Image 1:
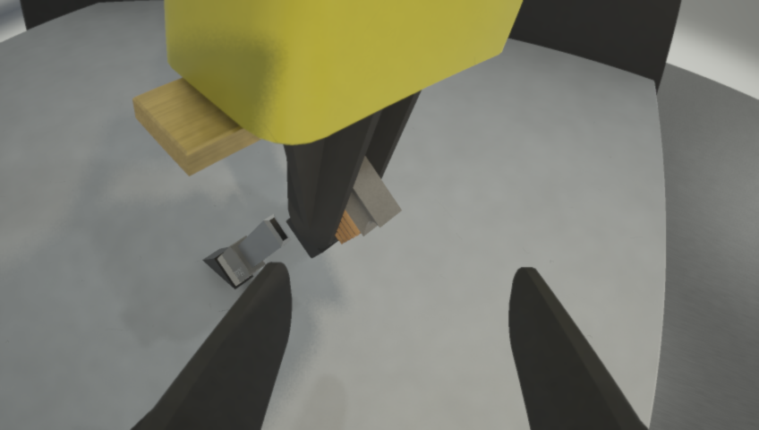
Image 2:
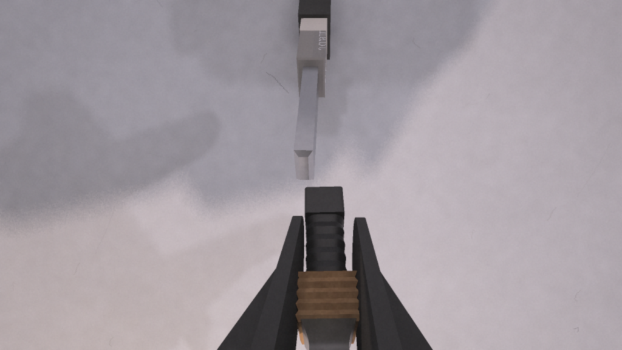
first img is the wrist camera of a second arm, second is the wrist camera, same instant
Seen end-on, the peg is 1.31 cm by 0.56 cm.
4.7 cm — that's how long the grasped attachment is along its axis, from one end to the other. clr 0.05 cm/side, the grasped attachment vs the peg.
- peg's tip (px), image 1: x=278, y=229
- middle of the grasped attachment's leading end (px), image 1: x=307, y=233
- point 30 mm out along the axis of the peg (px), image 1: x=307, y=205
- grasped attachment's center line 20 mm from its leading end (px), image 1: x=331, y=217
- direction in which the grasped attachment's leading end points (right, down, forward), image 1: [-0.57, 0.33, 0.76]
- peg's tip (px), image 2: x=304, y=168
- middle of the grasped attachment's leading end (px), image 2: x=323, y=204
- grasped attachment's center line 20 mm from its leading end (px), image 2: x=325, y=265
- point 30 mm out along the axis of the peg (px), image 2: x=296, y=260
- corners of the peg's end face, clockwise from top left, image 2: x=298, y=157, x=308, y=157, x=309, y=179, x=300, y=179
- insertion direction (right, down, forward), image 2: [0.05, -0.76, 0.65]
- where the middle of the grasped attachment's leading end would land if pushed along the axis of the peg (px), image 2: x=324, y=186
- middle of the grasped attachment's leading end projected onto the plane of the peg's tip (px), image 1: x=300, y=238
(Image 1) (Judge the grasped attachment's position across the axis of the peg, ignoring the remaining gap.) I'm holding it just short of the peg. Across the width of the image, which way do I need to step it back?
To the left.
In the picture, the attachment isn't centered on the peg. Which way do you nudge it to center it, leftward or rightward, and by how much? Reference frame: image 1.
Leftward, 10 mm
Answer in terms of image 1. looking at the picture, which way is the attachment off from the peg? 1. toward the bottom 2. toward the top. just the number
1
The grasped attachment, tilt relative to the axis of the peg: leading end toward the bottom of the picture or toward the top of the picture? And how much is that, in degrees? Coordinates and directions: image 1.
2 degrees down
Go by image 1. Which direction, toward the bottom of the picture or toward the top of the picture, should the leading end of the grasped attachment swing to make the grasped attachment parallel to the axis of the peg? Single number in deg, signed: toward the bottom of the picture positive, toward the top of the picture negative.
-2
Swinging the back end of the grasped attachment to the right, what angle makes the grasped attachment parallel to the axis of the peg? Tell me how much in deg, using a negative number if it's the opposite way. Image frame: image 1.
-3
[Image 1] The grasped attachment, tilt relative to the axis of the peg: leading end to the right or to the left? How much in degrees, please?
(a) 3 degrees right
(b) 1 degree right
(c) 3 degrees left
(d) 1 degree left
c
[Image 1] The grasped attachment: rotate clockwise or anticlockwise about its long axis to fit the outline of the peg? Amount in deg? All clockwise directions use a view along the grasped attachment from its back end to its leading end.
0 degrees
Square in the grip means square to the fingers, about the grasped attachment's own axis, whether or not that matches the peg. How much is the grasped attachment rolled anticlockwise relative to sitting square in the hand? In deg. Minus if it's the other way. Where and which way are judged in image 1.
0
